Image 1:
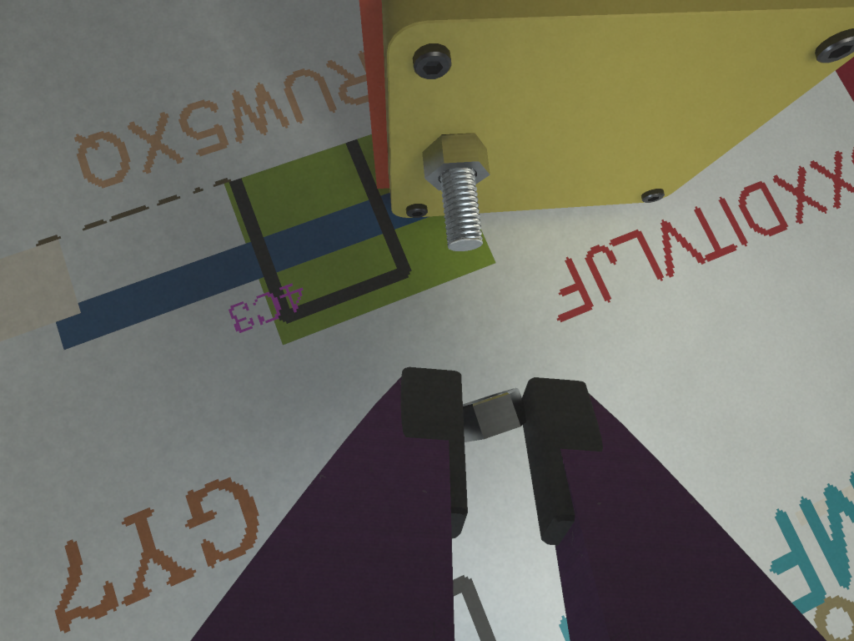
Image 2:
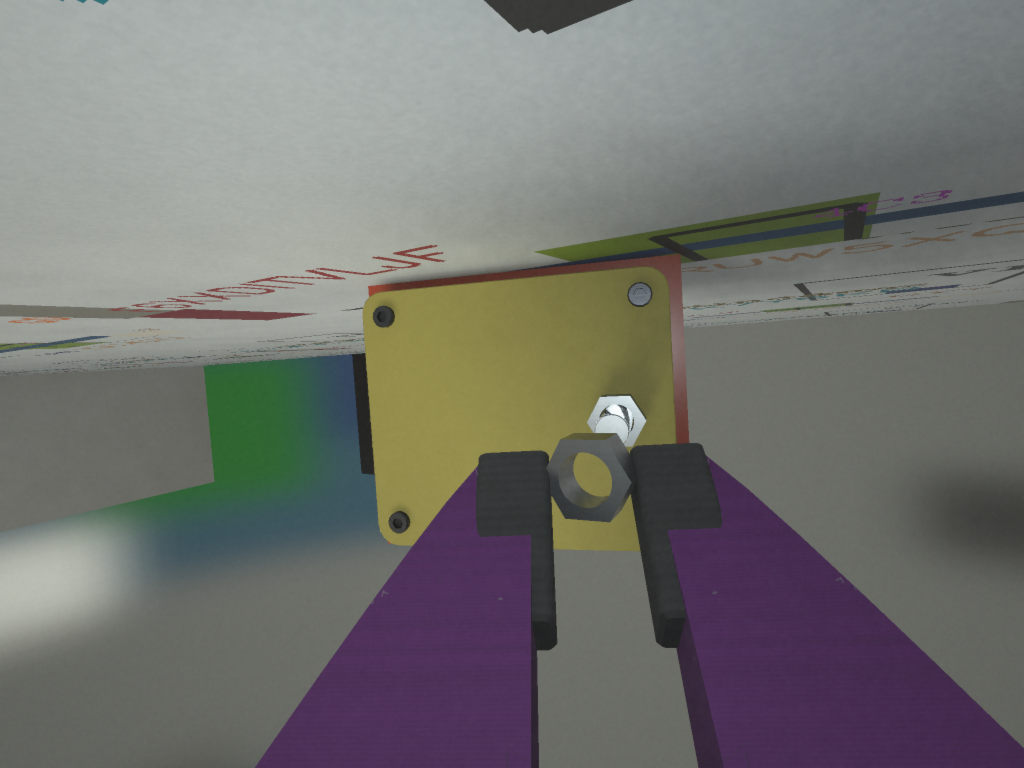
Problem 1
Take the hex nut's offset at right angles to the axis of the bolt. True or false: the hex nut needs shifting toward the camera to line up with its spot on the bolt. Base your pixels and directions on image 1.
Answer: False
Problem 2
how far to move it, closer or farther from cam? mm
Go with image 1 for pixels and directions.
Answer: farther, 1 mm
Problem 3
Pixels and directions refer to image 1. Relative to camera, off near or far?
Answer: Near
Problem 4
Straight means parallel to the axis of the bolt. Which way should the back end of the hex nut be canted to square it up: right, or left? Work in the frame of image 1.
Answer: It should be canted left.
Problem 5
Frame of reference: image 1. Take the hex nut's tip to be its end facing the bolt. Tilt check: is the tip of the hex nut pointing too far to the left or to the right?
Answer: left
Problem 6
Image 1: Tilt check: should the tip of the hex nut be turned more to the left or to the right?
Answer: right
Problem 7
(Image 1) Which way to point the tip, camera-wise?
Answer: Away from the camera.
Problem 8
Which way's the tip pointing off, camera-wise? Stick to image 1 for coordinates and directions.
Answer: Toward the camera.
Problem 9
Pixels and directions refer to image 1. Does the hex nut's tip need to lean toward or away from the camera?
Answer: It needs to lean away from the camera.
